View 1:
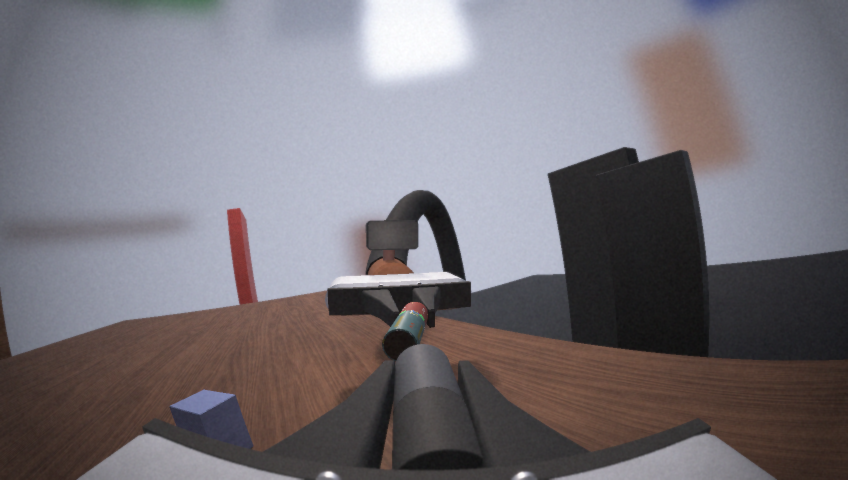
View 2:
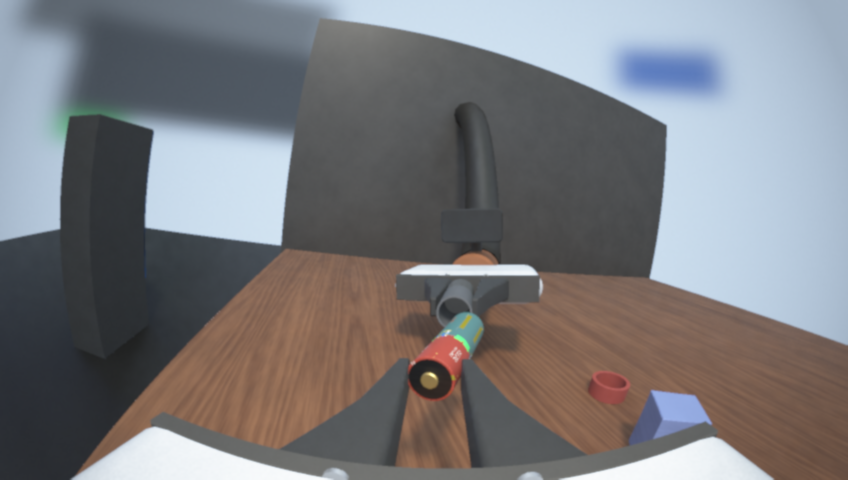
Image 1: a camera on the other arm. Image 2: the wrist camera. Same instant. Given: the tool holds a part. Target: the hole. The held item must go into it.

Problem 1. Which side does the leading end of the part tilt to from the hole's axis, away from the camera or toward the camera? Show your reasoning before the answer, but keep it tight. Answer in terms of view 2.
If it were straight, the part would be seen about 18° from end-on
It's seen about 21° from end-on
Its rear end leans 21 - 18 = 3° away from the camera, so its leading end points toward the camera
Final answer: toward
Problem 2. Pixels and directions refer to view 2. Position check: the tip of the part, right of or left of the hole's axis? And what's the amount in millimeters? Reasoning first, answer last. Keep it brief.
Leading end at x=467, y=328, hole at x=454, y=313
Gap along the axis ≈ 30.7 mm
Pushed straight in, it lands at x=468, y=313
Its miss has a component of 14.5 px right
Scale that way ≈ 1.57 px/mm
Offset = 14.5 / 1.57 = 9.2 mm
Final answer: right, 9.2 mm
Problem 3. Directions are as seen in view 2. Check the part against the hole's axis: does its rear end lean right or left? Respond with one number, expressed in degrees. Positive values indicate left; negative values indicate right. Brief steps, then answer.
Leading end at x=467, y=328
50 mm back along its center line: x=441, y=364
If it were straight, that would be at x=461, y=365
The difference has a component of 19.9 px left
At about 2.51 px/mm, that's 19.9 / 2.51 = 7.9 mm
Its rear end leans asin(7.9 / 50) = 9° that way, so its leading end points right
Final answer: 9
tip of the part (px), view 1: x=399, y=346
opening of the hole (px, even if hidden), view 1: x=422, y=369
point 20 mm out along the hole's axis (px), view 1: x=419, y=352
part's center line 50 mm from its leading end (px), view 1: x=412, y=320
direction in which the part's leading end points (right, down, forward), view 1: [-0.08, 0.00, -1.00]
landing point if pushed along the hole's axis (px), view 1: x=399, y=371
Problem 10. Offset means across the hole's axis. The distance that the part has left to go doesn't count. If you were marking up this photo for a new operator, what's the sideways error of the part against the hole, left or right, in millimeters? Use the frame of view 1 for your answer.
Left, 9.3 mm
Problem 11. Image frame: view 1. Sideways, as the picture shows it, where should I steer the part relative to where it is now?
Further right
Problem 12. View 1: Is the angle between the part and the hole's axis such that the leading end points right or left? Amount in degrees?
left, 9°
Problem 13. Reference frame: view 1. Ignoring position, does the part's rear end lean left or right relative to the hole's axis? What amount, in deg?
right, 9°
